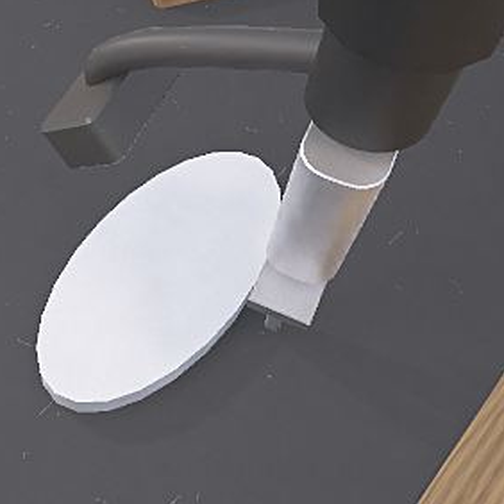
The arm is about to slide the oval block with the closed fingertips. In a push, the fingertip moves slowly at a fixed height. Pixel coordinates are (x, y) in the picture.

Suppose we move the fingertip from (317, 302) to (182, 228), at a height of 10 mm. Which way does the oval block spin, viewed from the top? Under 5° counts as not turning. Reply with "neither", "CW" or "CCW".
CCW
